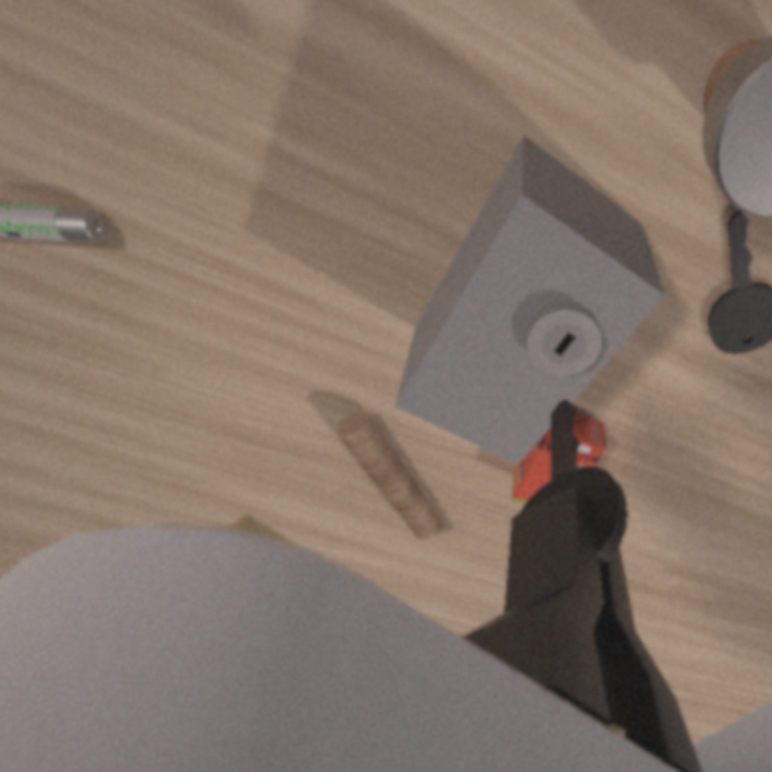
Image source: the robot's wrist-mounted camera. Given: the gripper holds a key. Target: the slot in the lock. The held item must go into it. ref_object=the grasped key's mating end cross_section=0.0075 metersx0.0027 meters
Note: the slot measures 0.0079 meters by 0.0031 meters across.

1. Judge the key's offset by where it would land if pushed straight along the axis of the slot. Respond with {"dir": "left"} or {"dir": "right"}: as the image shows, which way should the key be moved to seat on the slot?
{"dir": "right"}

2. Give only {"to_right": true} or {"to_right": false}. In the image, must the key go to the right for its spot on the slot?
{"to_right": true}

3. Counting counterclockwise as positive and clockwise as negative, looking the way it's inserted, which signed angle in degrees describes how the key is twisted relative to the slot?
-21°

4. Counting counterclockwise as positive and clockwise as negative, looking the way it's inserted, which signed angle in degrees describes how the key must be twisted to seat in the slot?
21°
